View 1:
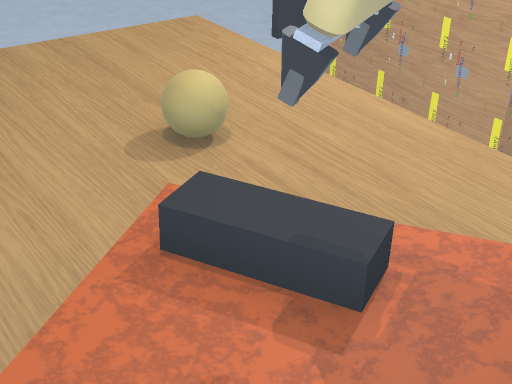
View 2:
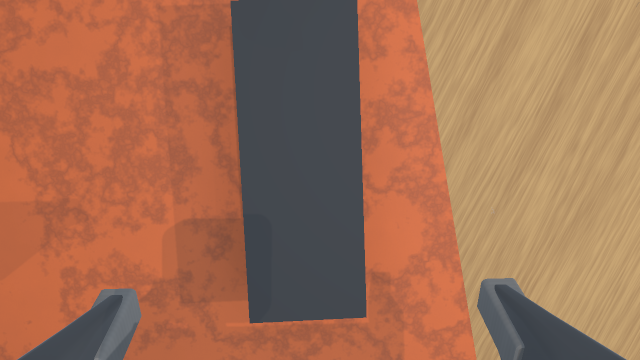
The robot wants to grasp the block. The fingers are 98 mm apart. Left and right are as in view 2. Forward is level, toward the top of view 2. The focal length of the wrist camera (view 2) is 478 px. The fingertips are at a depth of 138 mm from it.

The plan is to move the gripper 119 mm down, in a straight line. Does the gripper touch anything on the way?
No.

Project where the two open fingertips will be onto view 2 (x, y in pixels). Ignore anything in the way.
(217, 220) and (399, 215)

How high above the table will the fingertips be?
38 mm

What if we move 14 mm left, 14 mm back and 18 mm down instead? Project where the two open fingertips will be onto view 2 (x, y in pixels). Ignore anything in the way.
(117, 325) and (416, 316)

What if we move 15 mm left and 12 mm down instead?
(104, 289) and (419, 280)

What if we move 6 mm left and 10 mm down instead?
(131, 290) and (447, 282)

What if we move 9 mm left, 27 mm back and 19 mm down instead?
(135, 359) and (429, 350)

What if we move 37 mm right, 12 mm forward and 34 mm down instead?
(275, 233) and (546, 227)

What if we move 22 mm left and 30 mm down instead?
(105, 271) and (386, 264)

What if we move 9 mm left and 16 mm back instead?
(112, 356) and (447, 346)
